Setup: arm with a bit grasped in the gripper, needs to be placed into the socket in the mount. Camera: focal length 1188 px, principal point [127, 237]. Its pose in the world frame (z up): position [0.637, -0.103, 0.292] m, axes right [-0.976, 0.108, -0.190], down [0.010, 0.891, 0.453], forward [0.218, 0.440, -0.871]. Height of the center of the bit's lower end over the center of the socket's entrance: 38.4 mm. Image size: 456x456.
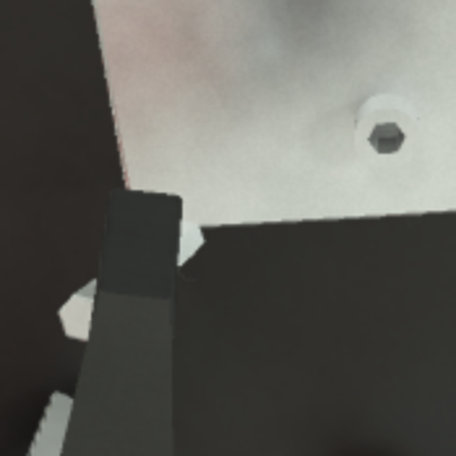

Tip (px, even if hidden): [186, 236]
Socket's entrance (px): [386, 138]
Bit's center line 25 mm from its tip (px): [148, 266]
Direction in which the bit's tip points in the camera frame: [0.28, -0.19, 0.94]
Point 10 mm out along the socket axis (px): [386, 158]
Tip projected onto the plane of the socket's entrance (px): [213, 152]
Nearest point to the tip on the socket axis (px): [386, 224]
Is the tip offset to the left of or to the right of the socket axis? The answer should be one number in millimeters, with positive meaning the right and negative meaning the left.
-33.7
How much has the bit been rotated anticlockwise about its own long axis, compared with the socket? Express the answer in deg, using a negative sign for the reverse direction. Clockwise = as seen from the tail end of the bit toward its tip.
-16
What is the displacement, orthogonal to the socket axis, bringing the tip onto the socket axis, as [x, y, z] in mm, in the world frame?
[-34.7, -2.0, 0.0]
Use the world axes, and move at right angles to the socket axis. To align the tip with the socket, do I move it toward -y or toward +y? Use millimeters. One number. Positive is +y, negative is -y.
-2.0
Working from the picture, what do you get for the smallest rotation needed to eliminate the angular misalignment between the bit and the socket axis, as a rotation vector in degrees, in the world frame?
[-16, -4, 0]
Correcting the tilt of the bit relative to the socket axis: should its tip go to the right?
No
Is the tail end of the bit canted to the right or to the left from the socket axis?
Left
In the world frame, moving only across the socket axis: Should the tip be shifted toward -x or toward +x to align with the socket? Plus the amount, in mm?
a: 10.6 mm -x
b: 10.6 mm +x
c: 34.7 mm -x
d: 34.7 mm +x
c
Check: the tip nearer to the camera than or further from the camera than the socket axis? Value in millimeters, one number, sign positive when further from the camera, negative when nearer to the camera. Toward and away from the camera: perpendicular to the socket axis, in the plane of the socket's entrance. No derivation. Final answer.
8.7
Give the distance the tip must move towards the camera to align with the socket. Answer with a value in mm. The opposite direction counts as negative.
8.7
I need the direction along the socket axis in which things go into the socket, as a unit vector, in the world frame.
[0.00, 0.00, -1.00]
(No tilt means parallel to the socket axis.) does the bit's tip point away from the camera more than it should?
yes
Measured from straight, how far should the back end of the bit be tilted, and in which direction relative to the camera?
15°, away from the camera
